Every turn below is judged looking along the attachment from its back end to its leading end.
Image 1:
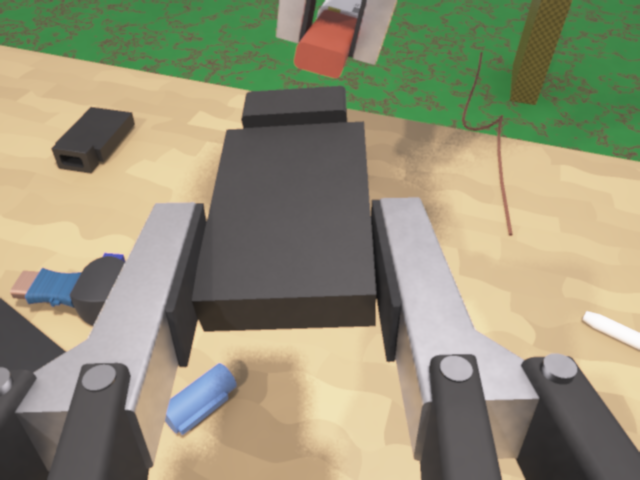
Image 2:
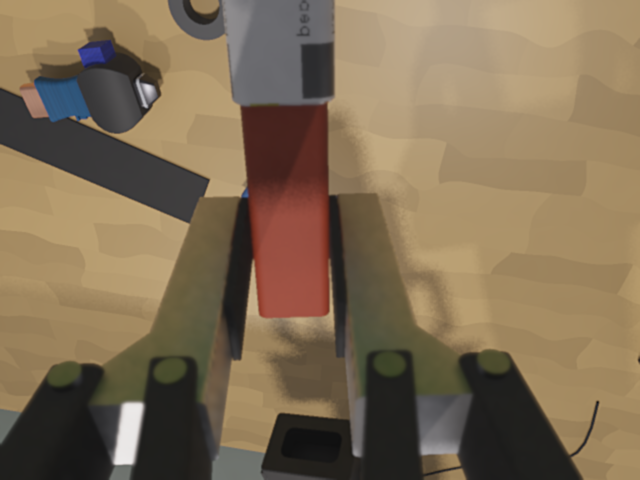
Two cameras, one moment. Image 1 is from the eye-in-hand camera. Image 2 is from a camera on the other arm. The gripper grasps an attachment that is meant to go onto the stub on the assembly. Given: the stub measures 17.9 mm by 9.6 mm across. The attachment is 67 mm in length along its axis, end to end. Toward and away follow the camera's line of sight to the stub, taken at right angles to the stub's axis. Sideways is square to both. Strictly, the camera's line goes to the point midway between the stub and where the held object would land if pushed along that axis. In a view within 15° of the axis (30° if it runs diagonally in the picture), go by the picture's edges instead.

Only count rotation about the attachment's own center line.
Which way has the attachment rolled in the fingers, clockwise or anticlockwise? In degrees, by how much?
4° anticlockwise
